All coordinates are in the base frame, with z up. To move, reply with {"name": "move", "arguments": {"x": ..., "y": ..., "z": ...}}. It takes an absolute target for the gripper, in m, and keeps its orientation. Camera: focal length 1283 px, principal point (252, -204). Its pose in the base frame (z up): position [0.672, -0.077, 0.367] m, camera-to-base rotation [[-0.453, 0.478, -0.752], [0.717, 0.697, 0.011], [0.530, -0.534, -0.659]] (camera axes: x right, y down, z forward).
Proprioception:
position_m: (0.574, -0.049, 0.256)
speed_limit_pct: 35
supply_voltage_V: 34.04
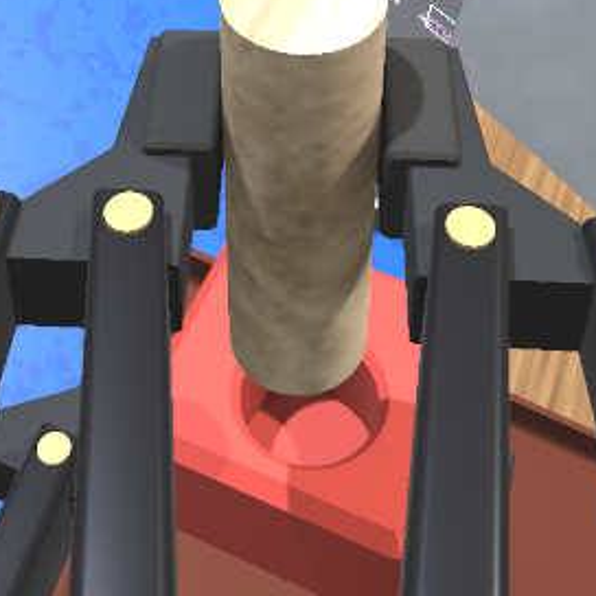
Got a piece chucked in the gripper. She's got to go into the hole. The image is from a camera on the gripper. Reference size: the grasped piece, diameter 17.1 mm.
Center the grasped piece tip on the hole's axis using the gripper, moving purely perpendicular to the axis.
{"name": "move", "arguments": {"x": 0.568, "y": -0.050, "z": 0.256}}
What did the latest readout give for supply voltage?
34.04 V
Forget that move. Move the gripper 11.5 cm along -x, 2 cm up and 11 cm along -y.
{"name": "move", "arguments": {"x": 0.459, "y": -0.159, "z": 0.276}}
